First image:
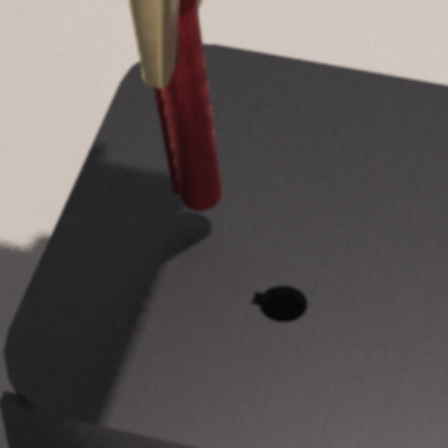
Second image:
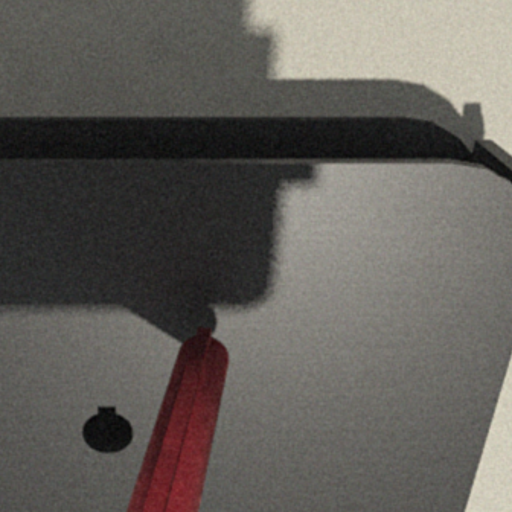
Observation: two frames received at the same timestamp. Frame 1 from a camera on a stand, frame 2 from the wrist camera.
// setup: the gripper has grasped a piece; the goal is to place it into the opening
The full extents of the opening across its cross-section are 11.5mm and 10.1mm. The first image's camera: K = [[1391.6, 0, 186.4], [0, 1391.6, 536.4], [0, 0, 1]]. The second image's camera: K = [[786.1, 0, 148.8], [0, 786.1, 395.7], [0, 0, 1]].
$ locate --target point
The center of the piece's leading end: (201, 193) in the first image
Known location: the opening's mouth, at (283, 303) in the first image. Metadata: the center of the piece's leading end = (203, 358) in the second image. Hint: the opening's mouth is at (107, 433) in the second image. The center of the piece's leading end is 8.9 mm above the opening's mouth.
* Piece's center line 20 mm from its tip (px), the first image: (191, 132)
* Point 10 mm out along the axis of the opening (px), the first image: (285, 270)
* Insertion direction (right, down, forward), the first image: [0.01, 0.52, 0.85]
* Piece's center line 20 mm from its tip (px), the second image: (186, 422)
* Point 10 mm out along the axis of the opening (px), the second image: (105, 465)
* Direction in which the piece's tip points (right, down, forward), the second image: [0.18, -0.51, 0.84]
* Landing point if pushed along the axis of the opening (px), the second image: (200, 332)
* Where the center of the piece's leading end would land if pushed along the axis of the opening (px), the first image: (201, 223)

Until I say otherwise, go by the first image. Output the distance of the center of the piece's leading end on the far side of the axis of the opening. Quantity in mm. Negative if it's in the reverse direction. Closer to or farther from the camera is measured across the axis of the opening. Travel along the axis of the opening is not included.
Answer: 22

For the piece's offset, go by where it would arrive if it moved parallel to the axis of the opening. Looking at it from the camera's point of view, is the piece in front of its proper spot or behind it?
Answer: behind

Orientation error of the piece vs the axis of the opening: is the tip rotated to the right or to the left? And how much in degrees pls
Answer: 4.7° right

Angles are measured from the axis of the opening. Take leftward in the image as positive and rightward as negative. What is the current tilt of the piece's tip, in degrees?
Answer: -4.7°

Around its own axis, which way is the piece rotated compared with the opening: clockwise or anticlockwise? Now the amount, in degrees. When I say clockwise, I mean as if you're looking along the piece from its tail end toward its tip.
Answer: 0.0°

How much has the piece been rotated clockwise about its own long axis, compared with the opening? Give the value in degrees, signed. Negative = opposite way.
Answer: 0.0

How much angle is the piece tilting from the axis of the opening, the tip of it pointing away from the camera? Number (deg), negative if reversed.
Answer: 9.8

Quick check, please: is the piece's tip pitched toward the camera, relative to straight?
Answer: No

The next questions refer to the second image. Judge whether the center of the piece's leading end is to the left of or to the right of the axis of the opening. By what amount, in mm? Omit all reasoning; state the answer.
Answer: 17 mm right

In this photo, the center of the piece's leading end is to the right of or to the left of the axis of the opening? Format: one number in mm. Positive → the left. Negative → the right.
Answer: -17

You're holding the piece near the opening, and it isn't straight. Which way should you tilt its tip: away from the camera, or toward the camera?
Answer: toward

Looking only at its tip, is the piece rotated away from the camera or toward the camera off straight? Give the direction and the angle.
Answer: Away from the camera, 2.4°
